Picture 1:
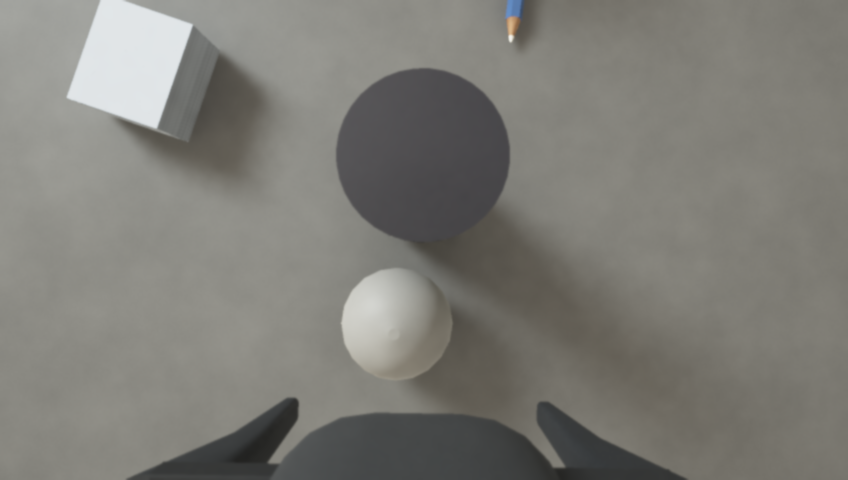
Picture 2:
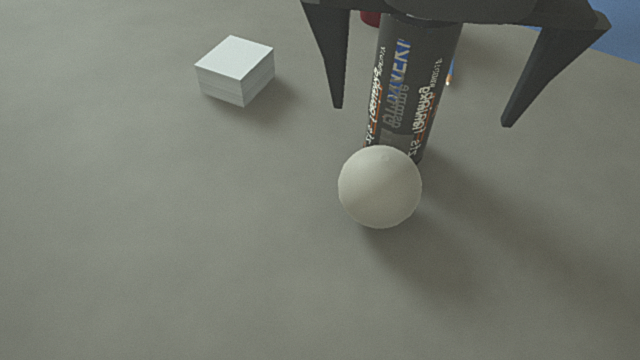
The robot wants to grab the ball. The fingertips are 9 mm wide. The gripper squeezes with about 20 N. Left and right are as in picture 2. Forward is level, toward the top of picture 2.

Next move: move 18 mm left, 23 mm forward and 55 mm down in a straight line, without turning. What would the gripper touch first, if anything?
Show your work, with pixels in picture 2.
Path of the gripper's tip: (420, 113) to (371, 153)
Height above the table: 112 mm to 57 mm
Nothing is in the way.
Answer: Nothing
